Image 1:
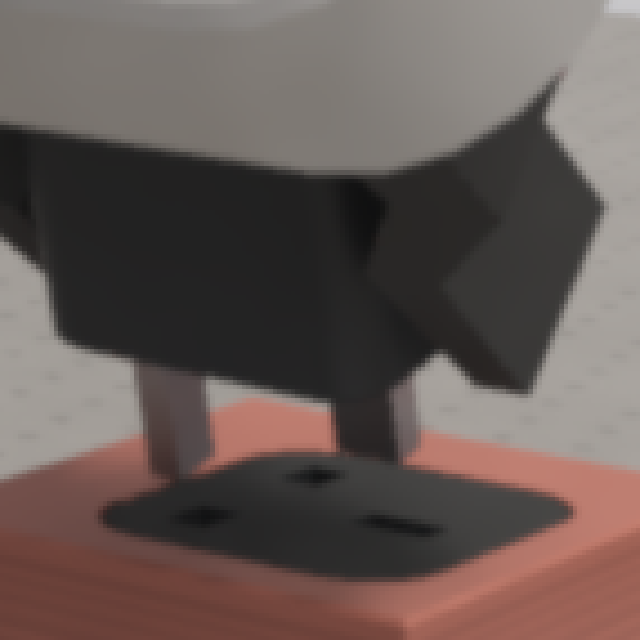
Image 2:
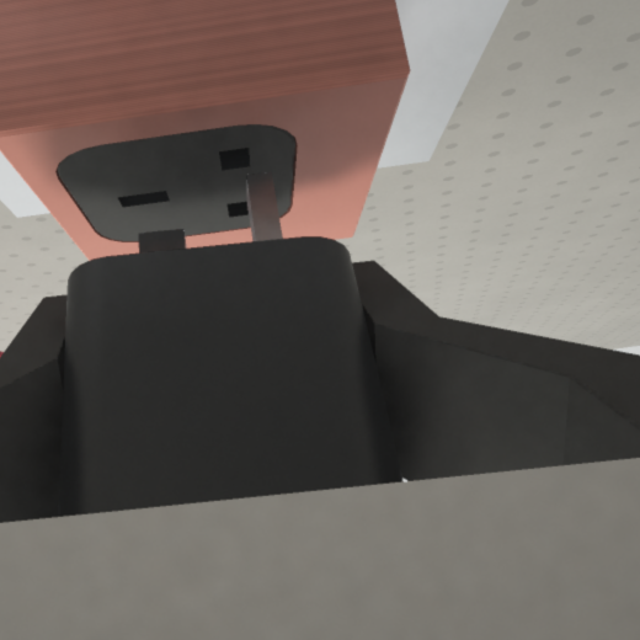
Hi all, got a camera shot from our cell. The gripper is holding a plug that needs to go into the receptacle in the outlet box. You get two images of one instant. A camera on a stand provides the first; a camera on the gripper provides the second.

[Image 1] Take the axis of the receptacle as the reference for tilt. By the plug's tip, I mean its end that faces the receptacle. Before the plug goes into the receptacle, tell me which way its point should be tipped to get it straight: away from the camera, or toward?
Toward
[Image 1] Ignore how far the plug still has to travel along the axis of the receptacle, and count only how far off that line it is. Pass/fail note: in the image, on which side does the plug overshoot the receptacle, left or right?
Left
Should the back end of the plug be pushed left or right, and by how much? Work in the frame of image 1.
Right, 9°
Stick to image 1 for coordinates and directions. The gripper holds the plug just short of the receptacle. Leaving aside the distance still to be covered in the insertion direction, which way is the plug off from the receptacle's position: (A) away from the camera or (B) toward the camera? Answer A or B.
A
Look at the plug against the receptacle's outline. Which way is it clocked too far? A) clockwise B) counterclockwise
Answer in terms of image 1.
A
